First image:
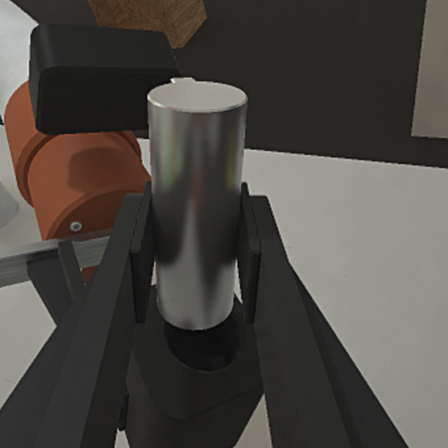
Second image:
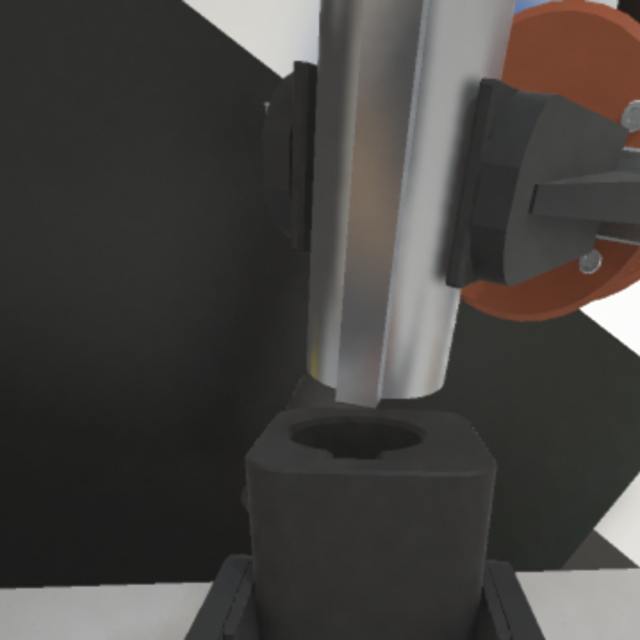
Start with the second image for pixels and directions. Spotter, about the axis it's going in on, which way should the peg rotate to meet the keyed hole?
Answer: Counterclockwise

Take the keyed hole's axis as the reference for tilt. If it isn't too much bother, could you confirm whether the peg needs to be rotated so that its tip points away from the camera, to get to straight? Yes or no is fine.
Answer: No

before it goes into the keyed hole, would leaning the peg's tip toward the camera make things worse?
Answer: no

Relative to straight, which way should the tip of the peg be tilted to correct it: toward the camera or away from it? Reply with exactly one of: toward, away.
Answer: toward

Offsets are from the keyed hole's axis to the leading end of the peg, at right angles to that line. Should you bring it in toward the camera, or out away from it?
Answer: Out away from it

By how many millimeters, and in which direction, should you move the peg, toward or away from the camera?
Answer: 4.5 mm away from the camera

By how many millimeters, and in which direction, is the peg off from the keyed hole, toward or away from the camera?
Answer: 4.5 mm toward the camera

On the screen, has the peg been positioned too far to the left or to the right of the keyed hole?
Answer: It has been positioned too far to the right.

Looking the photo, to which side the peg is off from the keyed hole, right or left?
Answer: Right

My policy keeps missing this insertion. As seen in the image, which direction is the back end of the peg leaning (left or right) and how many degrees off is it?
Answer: Right, 5 degrees

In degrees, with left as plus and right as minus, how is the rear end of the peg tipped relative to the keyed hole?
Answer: -5°
